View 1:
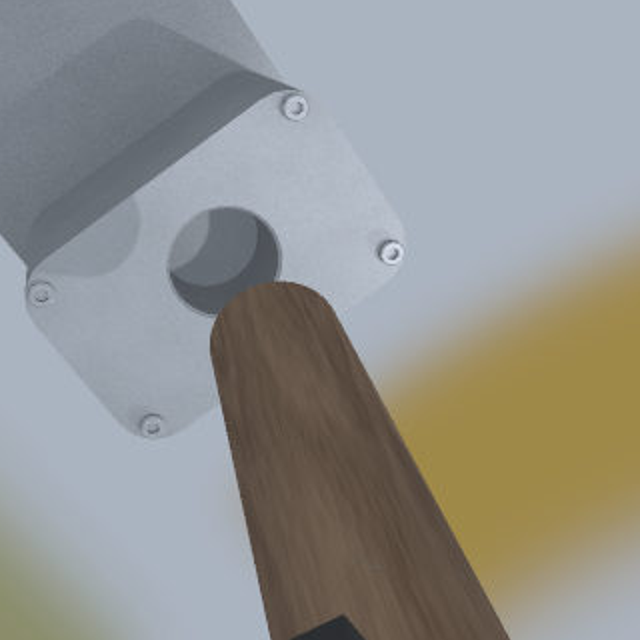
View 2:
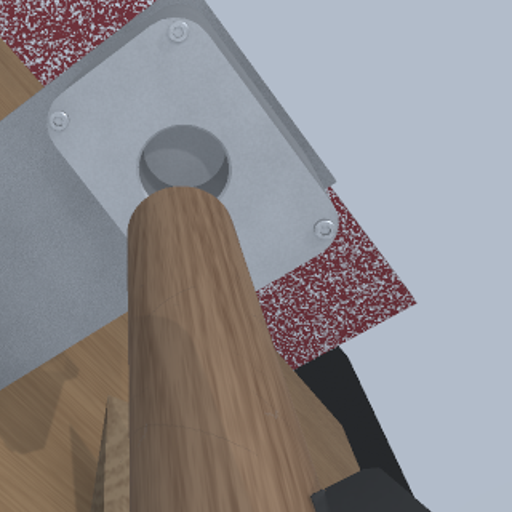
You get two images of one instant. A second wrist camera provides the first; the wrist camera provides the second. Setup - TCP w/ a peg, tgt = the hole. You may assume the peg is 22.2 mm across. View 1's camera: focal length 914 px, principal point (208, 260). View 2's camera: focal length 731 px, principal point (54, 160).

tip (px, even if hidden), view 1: (273, 337)
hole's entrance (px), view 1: (224, 263)
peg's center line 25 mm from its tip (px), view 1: (301, 414)
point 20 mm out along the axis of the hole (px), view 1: (243, 292)
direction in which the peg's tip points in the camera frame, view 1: [-0.10, -0.37, 0.93]
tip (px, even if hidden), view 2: (179, 231)
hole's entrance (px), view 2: (183, 170)
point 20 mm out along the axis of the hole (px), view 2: (182, 194)
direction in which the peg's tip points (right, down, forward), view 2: [0.09, -0.34, 0.94]
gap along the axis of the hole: 44.4 mm
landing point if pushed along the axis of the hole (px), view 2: (182, 170)
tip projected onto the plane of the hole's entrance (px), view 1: (225, 262)
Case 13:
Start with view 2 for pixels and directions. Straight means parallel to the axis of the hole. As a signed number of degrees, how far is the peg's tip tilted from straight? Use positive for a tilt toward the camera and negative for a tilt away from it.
+4°
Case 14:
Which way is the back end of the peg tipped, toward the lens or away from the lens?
Away from the lens
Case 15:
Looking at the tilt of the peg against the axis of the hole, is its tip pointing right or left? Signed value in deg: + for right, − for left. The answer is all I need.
-5
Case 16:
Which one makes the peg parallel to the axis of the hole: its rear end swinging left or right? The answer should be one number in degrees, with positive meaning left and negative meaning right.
+5
